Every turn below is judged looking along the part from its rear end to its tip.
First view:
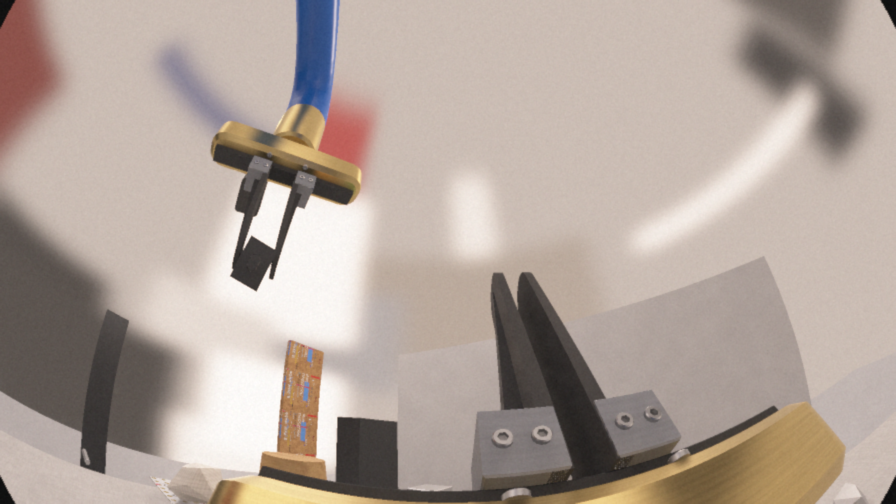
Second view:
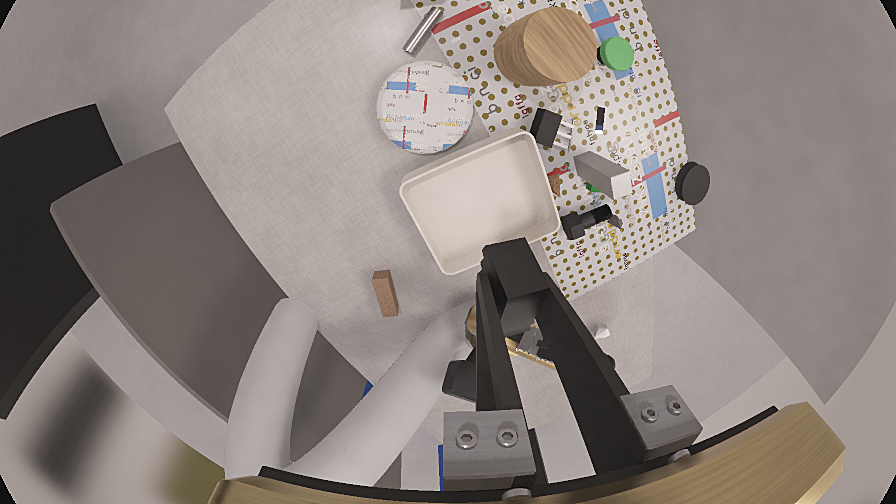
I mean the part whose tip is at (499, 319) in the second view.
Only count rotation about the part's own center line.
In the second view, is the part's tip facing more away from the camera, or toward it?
Away
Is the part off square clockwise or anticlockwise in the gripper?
Anticlockwise
